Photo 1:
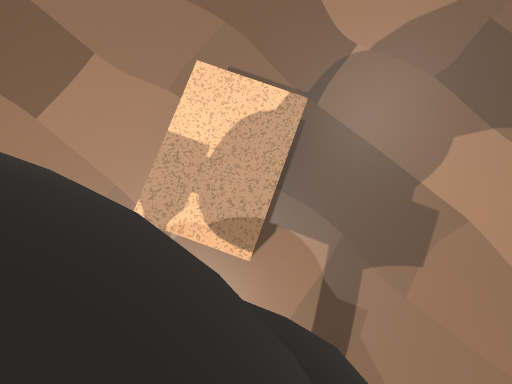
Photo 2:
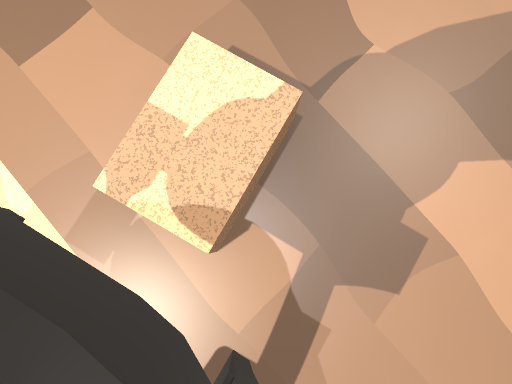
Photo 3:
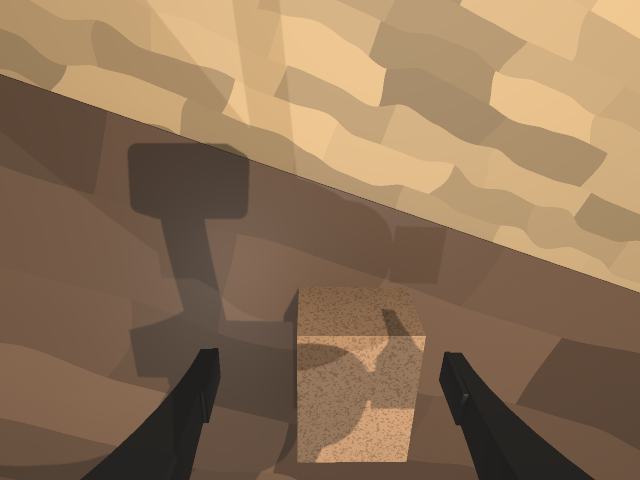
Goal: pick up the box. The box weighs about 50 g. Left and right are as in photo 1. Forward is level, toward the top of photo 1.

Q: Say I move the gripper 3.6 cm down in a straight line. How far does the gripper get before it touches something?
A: All the way
